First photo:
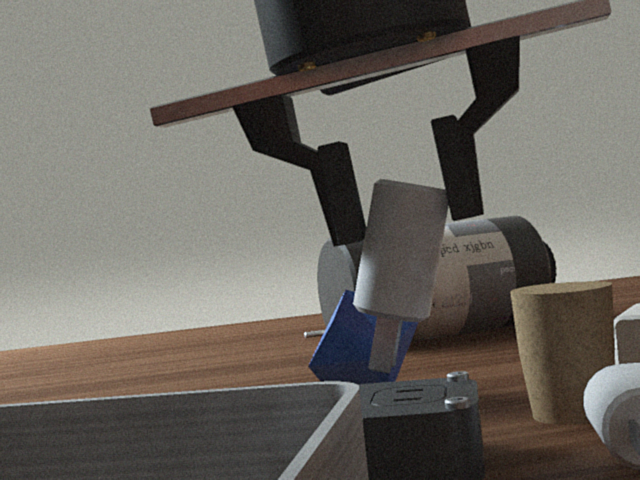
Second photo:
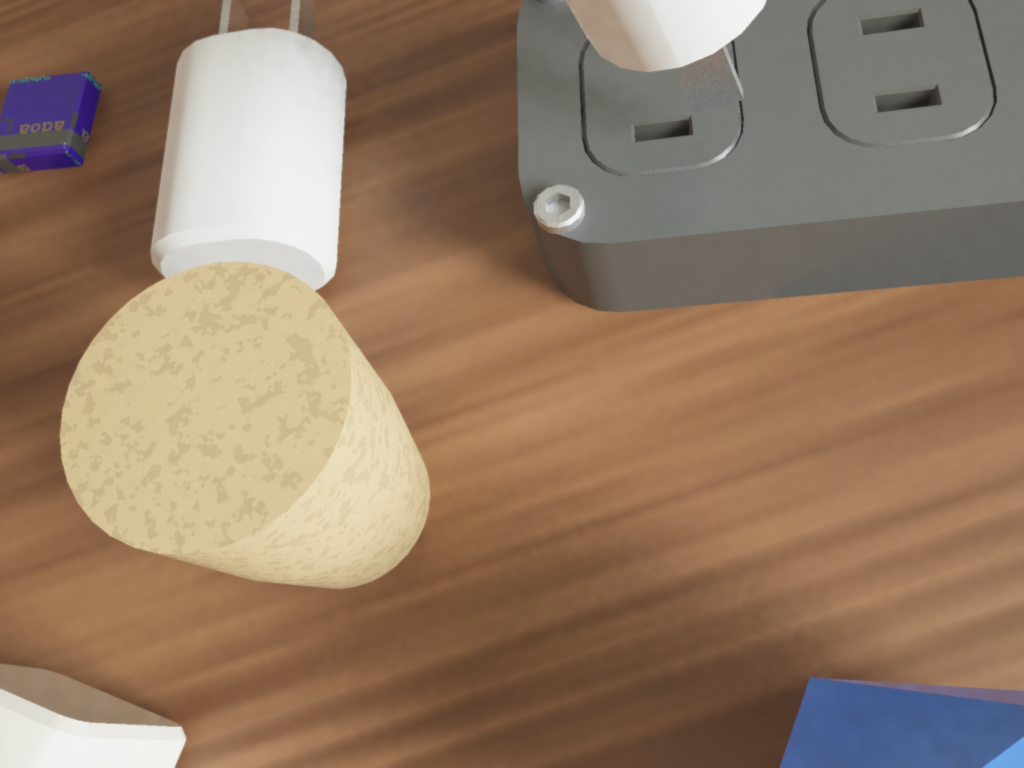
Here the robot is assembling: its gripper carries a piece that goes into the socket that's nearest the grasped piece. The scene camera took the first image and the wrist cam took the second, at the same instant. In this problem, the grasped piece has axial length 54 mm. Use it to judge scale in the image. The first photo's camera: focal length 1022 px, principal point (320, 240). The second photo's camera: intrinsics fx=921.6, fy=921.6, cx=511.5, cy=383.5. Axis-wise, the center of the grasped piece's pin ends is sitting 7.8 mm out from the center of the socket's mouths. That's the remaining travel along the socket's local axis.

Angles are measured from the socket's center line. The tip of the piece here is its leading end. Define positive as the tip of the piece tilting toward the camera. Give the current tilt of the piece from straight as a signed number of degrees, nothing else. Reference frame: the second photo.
-1.9
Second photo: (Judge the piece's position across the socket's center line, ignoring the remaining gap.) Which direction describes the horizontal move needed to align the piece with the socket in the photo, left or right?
Left
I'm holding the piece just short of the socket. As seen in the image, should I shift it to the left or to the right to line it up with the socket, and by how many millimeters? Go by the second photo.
To the left, 8 mm
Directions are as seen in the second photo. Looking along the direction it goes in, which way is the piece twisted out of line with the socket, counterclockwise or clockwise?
It's twisted 2.2° clockwise out of line.
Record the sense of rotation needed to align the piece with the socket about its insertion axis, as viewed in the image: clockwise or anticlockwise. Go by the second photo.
anticlockwise
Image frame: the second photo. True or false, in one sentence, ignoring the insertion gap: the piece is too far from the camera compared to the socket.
False, it is not too far from the camera.
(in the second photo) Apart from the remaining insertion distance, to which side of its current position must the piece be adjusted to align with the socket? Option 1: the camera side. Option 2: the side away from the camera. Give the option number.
2
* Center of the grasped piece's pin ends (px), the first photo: (381, 368)
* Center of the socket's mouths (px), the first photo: (409, 394)
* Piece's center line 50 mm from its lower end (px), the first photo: (410, 199)
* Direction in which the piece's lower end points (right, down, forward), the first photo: [-0.16, 0.98, 0.05]
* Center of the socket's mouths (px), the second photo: (658, 90)
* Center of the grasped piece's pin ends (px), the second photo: (715, 61)
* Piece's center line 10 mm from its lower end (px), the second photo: (694, 9)
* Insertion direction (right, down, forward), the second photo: [0.19, 0.37, 0.91]
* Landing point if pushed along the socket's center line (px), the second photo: (714, 101)
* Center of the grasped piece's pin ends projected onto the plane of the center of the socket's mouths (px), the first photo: (384, 394)
